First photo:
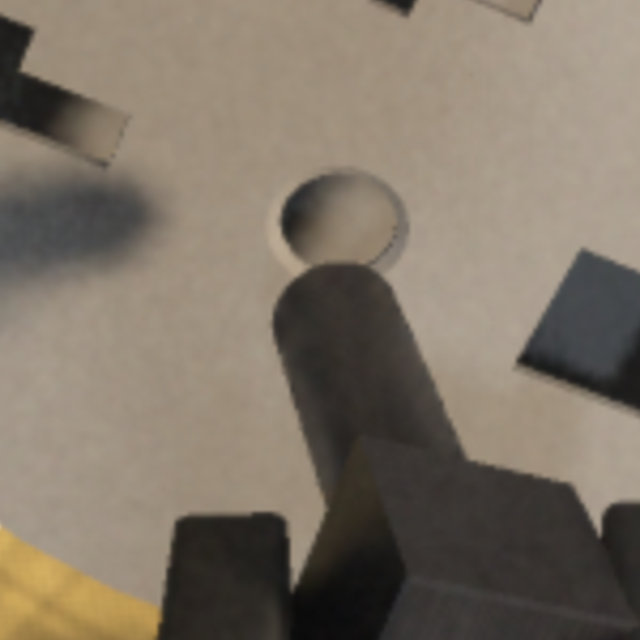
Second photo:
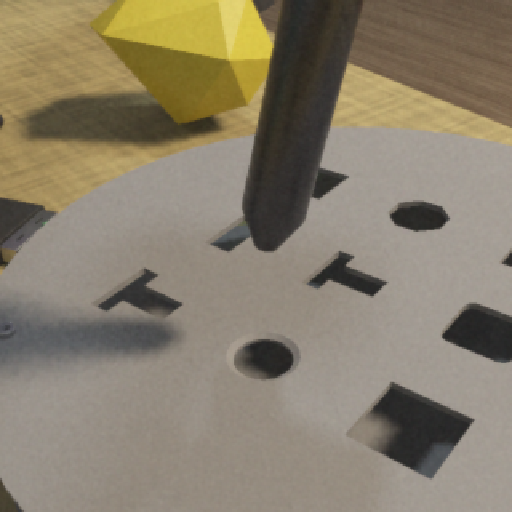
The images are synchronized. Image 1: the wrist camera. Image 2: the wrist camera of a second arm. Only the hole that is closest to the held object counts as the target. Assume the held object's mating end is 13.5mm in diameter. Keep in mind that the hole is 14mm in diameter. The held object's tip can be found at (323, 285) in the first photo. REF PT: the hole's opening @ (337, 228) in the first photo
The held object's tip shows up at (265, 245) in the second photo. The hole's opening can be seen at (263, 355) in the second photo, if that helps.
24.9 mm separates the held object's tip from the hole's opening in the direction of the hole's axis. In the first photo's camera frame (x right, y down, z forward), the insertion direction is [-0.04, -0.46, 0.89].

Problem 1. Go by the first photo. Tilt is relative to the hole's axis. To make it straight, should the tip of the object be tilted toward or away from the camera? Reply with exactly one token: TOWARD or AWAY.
TOWARD
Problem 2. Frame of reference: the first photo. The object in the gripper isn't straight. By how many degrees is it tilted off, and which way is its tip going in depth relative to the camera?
6°, tip away from the camera
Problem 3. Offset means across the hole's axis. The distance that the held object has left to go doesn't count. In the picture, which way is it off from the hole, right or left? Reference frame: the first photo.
left
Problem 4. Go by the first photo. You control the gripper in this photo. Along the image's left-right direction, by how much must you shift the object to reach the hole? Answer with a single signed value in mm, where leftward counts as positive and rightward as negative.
-1.2 mm
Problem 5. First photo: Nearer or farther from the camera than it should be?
nearer
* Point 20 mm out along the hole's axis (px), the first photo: (332, 318)
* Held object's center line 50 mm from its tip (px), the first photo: (418, 541)
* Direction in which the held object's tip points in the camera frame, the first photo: [-0.25, -0.37, 0.90]
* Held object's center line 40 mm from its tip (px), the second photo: (311, 47)
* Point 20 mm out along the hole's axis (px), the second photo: (261, 284)
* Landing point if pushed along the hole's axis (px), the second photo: (266, 335)
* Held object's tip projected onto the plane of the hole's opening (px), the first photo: (331, 175)
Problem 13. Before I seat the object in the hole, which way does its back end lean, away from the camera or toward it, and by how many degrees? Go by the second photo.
Away from the camera, by 2 degrees.
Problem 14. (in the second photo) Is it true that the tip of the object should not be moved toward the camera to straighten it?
Yes
